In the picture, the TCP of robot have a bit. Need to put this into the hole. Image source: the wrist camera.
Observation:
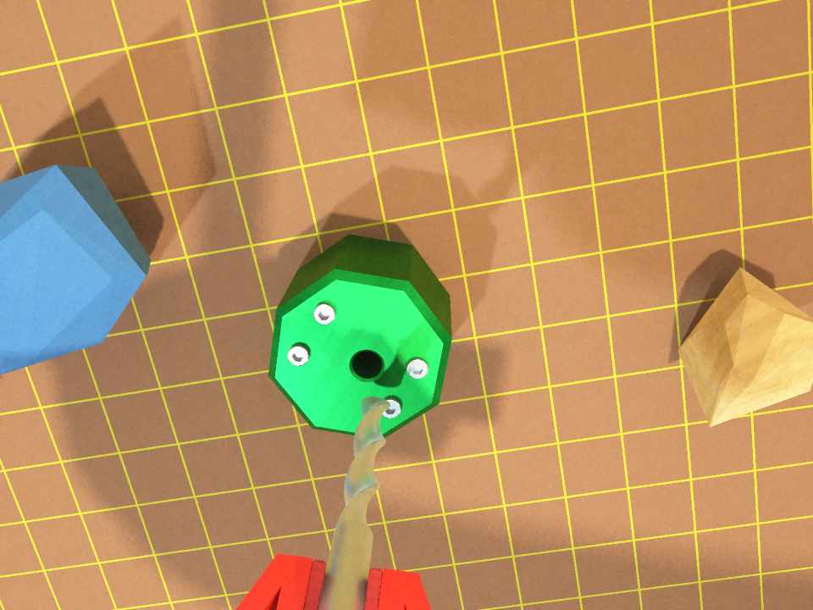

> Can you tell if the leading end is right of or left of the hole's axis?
right
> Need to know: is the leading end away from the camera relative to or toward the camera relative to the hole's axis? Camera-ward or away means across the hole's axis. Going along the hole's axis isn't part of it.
away
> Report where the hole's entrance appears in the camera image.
[367, 366]
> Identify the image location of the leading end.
[376, 403]
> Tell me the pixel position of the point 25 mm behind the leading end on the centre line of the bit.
[365, 467]
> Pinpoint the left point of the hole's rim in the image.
[352, 363]
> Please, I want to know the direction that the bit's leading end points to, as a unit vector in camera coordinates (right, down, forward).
[0.04, -0.33, 0.94]
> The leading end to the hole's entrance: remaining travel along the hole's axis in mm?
4.8 mm
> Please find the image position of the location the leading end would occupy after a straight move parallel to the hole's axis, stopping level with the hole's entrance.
[378, 392]
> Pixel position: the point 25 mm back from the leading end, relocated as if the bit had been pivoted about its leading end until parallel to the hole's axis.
[366, 467]
